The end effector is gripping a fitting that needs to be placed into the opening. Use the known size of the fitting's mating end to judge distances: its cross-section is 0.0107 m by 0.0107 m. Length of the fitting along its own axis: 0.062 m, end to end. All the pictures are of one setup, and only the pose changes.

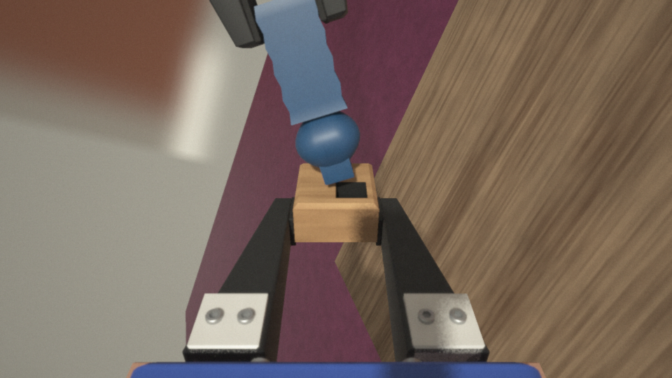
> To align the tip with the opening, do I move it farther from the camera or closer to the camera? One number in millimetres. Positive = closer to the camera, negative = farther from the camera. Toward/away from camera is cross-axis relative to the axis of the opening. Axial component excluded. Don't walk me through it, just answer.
+1.2
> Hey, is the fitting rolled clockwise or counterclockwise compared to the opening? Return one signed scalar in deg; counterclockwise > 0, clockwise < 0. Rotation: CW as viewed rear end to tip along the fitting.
+3
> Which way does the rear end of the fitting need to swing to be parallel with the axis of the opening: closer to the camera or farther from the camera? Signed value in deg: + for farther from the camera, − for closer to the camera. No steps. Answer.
-13
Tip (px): [339, 177]
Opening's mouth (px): [351, 189]

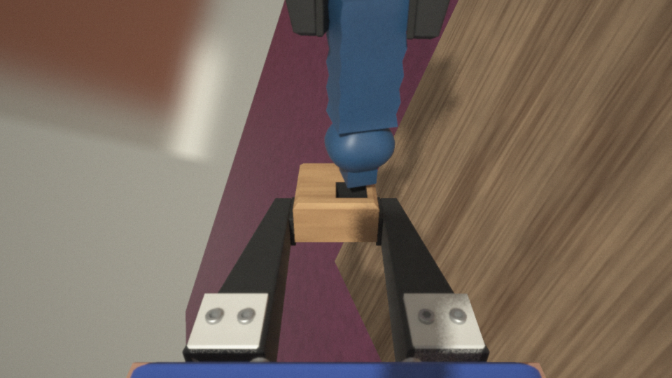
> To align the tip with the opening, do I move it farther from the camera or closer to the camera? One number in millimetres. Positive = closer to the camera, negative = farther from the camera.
+0.2
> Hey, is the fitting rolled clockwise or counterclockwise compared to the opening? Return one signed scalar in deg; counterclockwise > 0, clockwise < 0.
+15
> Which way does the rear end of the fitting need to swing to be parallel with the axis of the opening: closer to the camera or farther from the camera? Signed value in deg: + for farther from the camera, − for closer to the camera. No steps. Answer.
+7
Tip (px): [357, 177]
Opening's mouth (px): [351, 189]

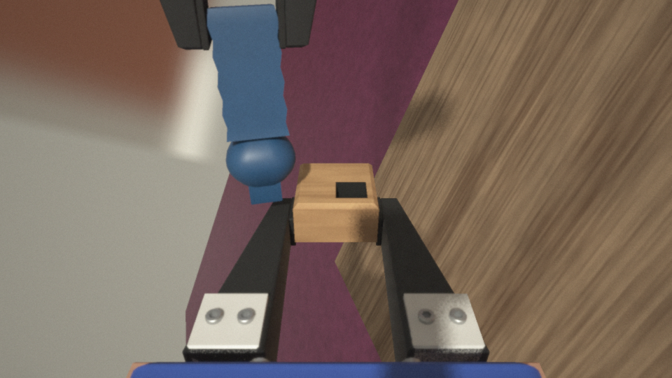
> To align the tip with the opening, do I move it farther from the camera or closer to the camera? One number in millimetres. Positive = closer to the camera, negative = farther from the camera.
-3.6
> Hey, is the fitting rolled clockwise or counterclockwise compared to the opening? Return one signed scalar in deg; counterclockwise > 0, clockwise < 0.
+12
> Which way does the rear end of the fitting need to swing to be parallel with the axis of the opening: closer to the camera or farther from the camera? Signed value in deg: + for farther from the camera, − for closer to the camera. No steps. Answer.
-5
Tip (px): [266, 196]
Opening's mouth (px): [351, 189]

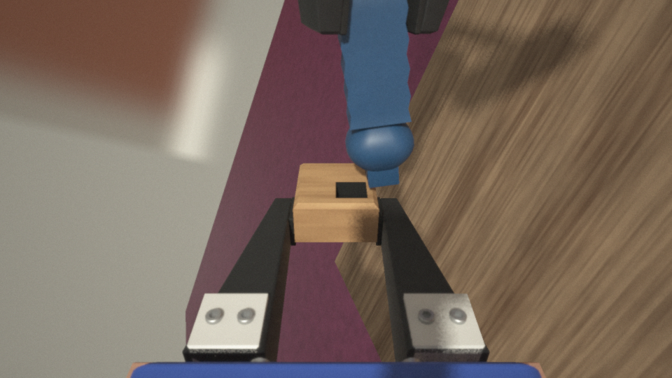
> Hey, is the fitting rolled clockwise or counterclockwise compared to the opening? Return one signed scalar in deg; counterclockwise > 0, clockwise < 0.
+3
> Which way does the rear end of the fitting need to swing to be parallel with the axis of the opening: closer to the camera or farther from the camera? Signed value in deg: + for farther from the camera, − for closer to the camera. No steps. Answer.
+1
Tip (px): [381, 179]
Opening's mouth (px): [351, 189]

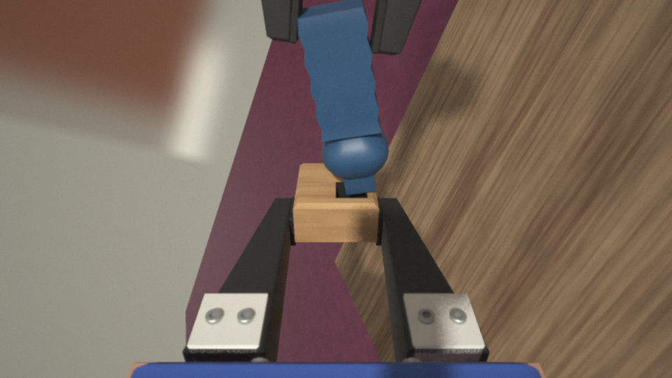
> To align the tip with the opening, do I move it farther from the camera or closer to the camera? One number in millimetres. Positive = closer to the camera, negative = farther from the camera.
+1.1
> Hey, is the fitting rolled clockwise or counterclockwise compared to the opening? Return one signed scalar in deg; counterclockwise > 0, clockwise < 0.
-1
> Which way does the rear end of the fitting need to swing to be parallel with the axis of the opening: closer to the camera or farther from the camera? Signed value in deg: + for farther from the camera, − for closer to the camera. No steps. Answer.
+4
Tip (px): [360, 185]
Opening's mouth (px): [351, 189]

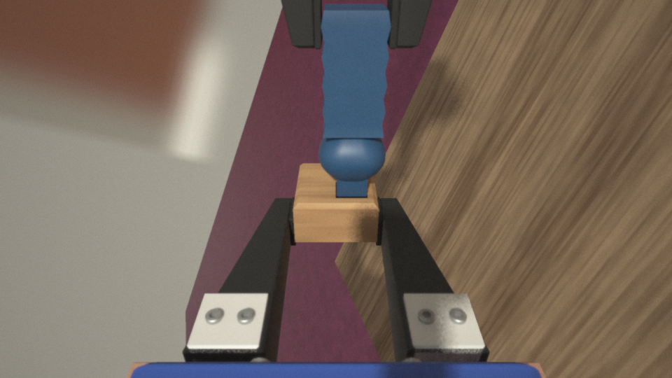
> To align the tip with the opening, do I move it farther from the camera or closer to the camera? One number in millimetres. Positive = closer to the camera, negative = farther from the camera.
0.0
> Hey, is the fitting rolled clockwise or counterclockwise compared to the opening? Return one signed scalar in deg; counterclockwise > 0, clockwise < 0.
0
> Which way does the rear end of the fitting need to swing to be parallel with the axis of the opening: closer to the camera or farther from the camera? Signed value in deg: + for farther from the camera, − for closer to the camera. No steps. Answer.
0
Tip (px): [351, 189]
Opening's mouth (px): [351, 189]
